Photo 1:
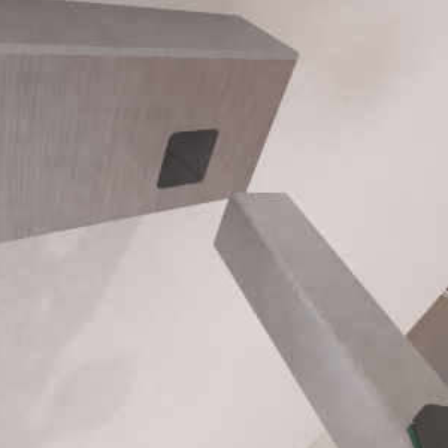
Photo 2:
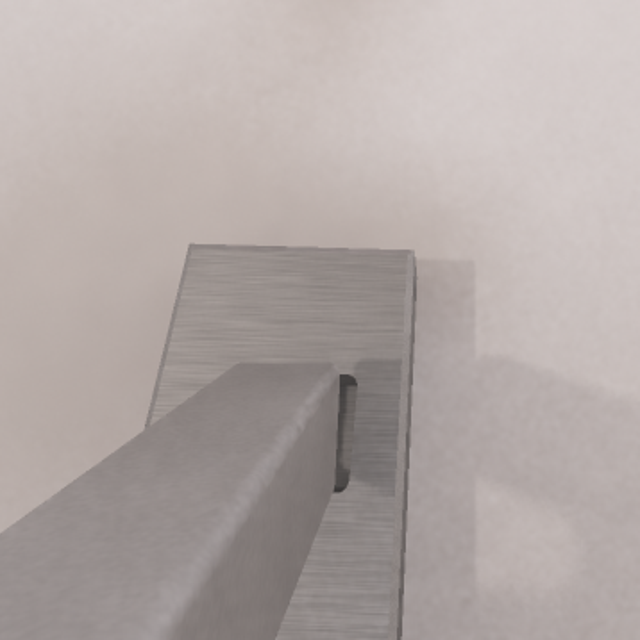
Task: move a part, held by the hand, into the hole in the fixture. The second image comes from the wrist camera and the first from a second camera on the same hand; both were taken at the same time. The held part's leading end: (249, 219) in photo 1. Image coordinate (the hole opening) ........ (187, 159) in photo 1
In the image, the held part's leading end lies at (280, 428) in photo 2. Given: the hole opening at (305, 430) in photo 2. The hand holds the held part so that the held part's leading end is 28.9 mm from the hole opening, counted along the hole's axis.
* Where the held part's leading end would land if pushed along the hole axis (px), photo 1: (185, 161)
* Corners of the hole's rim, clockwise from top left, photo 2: (266, 371), (358, 374), (348, 493), (247, 490)
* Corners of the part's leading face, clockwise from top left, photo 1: (230, 191), (289, 191), (267, 244), (211, 247)

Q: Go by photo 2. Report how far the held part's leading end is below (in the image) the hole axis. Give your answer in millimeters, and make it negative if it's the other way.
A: 0.6

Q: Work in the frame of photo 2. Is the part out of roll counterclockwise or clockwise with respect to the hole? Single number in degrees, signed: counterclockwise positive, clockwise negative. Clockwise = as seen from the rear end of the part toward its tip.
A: 2

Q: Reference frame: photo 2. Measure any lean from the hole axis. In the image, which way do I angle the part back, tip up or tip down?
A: Tip down

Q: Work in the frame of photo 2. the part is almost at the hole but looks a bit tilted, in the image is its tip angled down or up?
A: its tip is angled up.
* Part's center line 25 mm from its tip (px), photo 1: (296, 284)
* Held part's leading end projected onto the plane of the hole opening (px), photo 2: (309, 433)
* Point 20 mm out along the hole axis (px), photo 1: (231, 198)
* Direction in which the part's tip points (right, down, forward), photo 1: [-0.37, -0.67, 0.65]
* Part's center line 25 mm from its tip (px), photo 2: (233, 490)
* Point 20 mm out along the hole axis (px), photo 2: (286, 425)

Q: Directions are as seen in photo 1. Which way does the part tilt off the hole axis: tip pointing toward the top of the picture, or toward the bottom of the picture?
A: Up

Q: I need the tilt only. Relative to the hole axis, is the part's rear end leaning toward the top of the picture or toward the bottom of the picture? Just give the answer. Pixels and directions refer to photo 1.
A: Down
